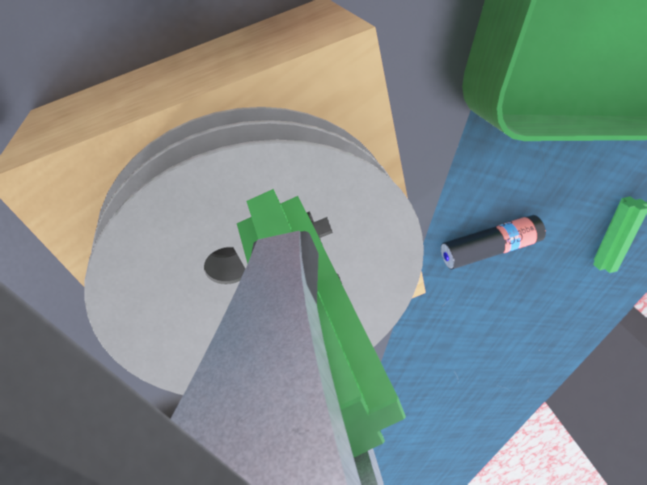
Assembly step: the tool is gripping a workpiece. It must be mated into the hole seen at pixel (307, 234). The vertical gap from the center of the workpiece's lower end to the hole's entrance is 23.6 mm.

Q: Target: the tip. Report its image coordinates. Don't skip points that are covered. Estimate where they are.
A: x=272, y=218
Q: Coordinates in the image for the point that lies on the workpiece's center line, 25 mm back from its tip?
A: x=298, y=286
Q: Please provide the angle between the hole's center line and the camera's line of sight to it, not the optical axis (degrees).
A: 38
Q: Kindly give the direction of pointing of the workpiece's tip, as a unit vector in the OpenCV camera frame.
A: [-0.30, -0.59, 0.75]
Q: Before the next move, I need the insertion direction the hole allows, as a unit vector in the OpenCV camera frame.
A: [-0.27, -0.59, 0.77]
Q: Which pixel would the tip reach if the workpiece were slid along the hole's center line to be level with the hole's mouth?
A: x=257, y=174
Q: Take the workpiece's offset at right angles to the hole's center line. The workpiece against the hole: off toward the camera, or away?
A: toward the camera
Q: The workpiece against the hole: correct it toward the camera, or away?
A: away
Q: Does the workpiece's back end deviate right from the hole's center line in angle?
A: yes
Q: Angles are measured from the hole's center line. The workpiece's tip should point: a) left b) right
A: b
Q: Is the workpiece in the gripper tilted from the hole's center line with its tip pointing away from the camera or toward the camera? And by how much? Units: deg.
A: 2° toward
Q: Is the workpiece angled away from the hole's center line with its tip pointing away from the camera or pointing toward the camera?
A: toward
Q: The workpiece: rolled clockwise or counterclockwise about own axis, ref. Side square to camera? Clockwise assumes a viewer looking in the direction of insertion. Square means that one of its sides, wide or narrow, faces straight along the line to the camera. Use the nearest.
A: counterclockwise
